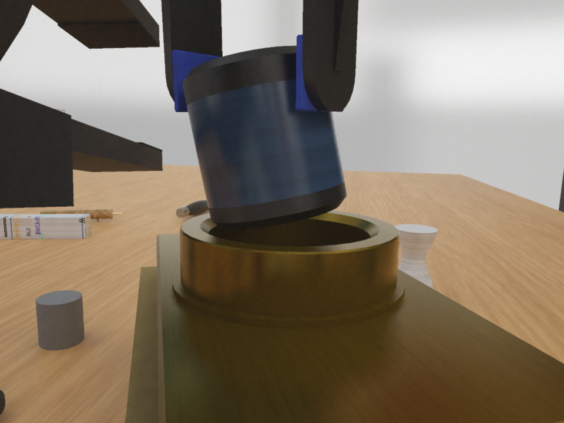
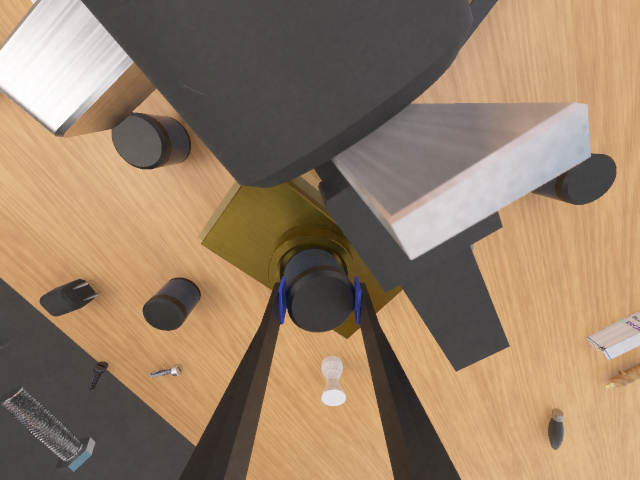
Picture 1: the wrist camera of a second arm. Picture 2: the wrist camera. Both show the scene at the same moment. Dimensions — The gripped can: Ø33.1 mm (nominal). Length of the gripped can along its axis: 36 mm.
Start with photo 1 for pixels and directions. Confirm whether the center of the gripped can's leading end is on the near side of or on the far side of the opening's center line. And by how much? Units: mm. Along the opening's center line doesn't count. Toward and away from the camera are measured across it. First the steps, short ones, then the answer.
Photo 1: leading end at (280, 214), opening at (289, 224)
Photo 2: leading end at (311, 272), opening at (311, 275)
Let g be the gap along the axis, d the offset away from photo 1's camera, and s the offset to the right in photo 1
s ≈ -2.4 mm
In photo 1 it looks 2.4 mm out along the axis: 0.98 g + 0.2 d = 2.4
In photo 2 it looks -0.4 mm across the axis (right is positive): 0.62 d - 0.78 s = -0.4
Solving: g = 3.2 mm, d = -3.7 mm
Final answer: 3.7 mm to the near side
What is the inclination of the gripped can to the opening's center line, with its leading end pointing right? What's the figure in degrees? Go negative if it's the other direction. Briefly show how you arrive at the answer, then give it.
Leading end at (280, 214)
30 mm back along its center line: (256, 89)
If it were straight, that would be at (282, 87)
The difference has a component of 26.4 px left
At about 4.3 px/mm, that's 26.4 / 4.3 = 6.1 mm
Its back end leans asin(6.1 / 30) = 12° that way, so its leading end points right
Final answer: 12
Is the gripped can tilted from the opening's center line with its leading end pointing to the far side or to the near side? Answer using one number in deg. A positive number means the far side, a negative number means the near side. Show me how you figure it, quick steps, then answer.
If it were straight, the gripped can would be seen about 80° from end-on
It's seen about 82° from end-on
Its back end leans 82 - 80 = 2° to the far side, so its leading end points to the near side
Final answer: -2
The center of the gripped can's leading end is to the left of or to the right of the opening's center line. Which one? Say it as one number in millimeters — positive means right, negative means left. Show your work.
Leading end at (280, 214), opening at (289, 224)
Gap along the axis ≈ 3.1 mm
Pushed straight in, it lands at (279, 227)
Its miss has a component of 9.5 px left
Scale that way ≈ 4.04 px/mm
Offset = 9.5 / 4.04 = 2.4 mm
Final answer: -2.4
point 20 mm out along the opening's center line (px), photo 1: (291, 144)
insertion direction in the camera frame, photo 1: [-0.02, 0.99, 0.17]
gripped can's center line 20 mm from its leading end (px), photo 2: (317, 288)
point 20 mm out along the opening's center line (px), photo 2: (310, 295)
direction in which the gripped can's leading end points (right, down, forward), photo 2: [-0.18, -0.29, 0.94]
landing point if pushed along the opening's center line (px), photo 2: (311, 269)
